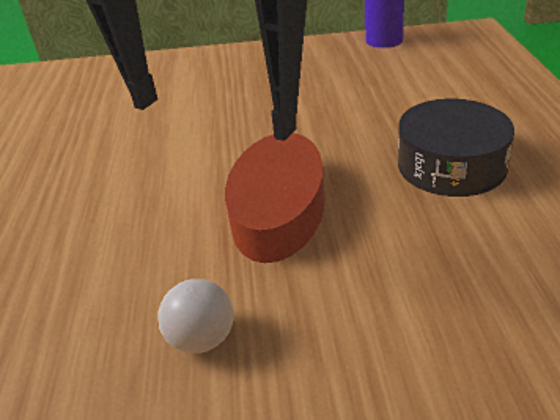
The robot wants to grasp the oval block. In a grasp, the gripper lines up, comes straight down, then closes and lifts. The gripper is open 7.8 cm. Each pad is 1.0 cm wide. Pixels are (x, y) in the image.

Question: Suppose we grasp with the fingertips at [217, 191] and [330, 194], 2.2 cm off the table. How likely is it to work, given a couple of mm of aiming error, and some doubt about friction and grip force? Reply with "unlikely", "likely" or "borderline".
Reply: likely
